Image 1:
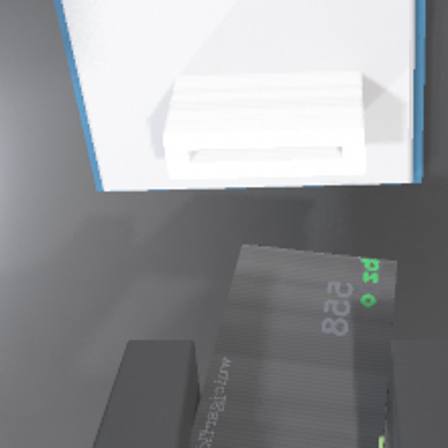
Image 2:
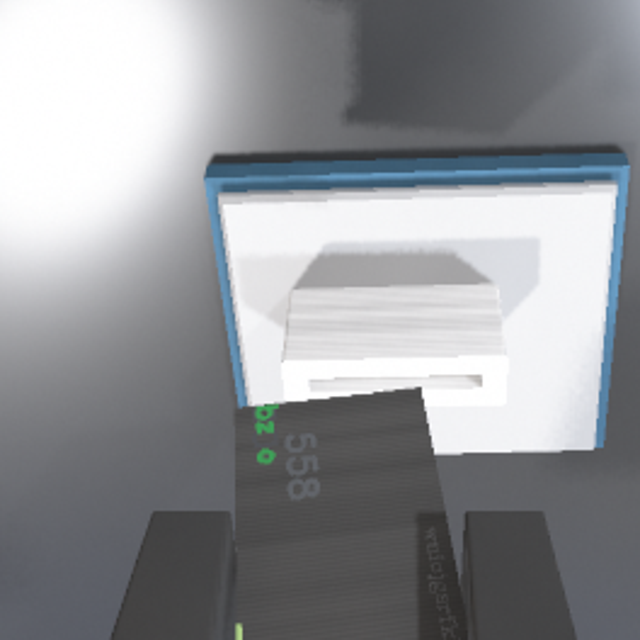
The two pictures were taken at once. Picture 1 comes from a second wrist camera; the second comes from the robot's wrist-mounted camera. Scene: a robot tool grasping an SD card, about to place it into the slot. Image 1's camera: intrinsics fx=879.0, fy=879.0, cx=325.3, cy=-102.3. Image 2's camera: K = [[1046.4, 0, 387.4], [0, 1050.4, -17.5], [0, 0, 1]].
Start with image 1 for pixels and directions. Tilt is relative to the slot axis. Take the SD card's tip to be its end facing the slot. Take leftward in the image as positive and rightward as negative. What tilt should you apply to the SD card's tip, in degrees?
7.8°
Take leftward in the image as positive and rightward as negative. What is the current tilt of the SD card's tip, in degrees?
-7.8°
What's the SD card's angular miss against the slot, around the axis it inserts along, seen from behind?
2.1 degrees clockwise
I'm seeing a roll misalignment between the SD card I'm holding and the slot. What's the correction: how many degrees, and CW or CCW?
2.1° CCW
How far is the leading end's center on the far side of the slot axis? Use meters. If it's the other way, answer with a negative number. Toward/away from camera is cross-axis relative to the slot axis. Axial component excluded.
0.010
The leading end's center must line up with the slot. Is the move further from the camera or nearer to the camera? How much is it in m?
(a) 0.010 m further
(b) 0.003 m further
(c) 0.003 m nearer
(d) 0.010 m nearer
d
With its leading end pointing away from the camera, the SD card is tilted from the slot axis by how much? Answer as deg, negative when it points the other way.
0.9
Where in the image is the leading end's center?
[319, 256]
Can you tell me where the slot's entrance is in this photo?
[265, 154]
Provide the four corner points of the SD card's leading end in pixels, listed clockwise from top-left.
[242, 243], [397, 260], [396, 269], [243, 252]
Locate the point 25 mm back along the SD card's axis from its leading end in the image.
[291, 414]
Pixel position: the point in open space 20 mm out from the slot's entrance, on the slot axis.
[256, 259]
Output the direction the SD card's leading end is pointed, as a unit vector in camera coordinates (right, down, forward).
[0.13, -0.46, 0.88]
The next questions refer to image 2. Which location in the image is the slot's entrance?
[395, 383]
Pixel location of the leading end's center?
[328, 401]
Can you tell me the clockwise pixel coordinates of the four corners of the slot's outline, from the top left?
[307, 378], [482, 373], [482, 388], [309, 392]
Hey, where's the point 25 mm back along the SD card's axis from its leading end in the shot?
[348, 596]
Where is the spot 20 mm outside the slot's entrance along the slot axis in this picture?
[396, 513]
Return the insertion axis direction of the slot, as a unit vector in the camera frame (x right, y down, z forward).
[0.00, -0.48, 0.88]
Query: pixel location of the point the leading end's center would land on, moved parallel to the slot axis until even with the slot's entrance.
[333, 333]
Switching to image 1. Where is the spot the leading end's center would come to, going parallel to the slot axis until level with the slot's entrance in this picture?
[319, 198]
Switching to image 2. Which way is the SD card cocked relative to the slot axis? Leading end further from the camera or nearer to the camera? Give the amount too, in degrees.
nearer, 1.1°
